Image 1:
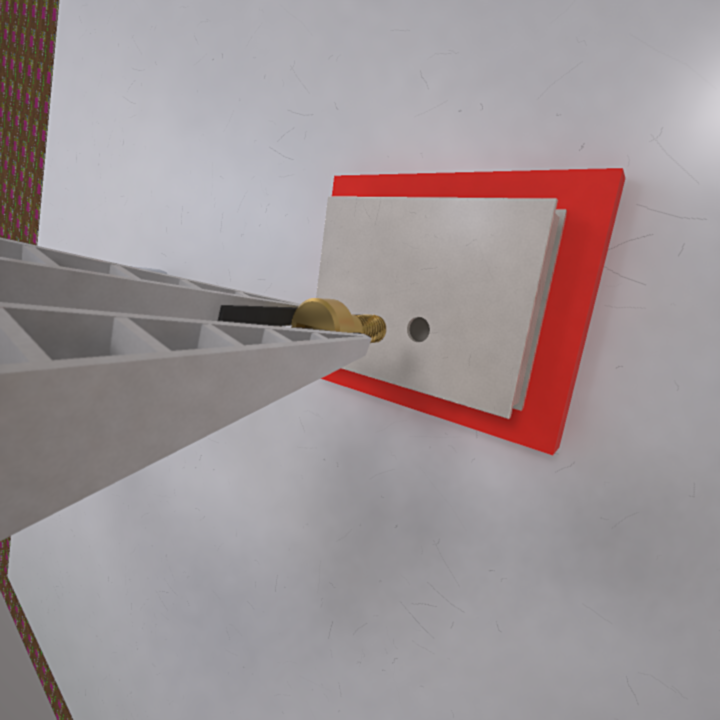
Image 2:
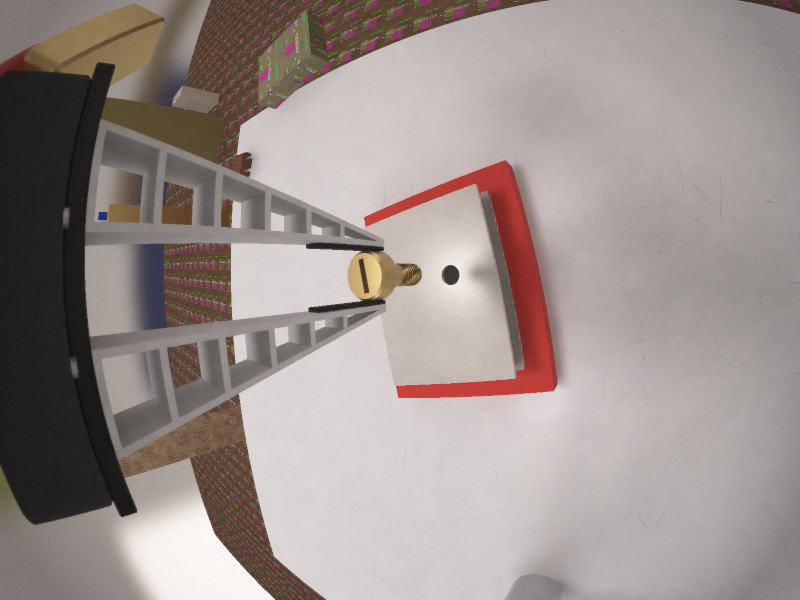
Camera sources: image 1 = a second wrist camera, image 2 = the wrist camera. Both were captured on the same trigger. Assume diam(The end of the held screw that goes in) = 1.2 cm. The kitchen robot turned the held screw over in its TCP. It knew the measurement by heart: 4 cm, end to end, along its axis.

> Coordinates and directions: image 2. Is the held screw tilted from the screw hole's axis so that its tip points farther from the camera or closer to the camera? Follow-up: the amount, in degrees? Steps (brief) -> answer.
Tip at (413, 274)
30 mm back along its center line: (377, 275)
If it were straight, that would be at (377, 275)
The difference has a component of 0.0 px closer to the camera
At about 1.66 px/mm, that's 0.0 / 1.66 = 0.0 mm
Its tail end leans asin(0.0 / 30) = 0° that way
=> 0 degrees

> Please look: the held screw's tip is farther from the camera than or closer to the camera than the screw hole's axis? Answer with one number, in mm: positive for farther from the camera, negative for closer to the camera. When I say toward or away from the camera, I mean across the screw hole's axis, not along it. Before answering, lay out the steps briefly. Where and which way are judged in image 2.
Image 2: tip at (413, 274), screw hole at (450, 275)
Image 1: tip at (375, 328), screw hole at (418, 329)
Let g be the gap along the axis, d the offset away from image 2's camera, and s the offset downward in image 2
s ≈ -0.8 mm
In image 2 it looks 19.9 mm out along the axis: 0.45 g + 0.89 d = 19.9
In image 1 it looks 17.9 mm out along the axis: 0.47 g - 0.36 d + 0.81 s = 17.9
Solving: g = 40.8 mm, d = 1.7 mm
=> 1.7
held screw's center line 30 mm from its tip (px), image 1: (330, 330)
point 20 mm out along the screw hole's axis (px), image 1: (397, 330)
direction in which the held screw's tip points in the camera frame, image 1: [0.58, -0.08, 0.81]
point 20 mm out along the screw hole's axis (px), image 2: (435, 275)
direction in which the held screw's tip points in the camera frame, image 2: [0.58, -0.08, 0.81]
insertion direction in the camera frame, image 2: [0.58, -0.08, 0.81]
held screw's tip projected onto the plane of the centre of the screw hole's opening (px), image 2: (448, 273)
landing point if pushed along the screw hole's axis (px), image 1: (420, 327)
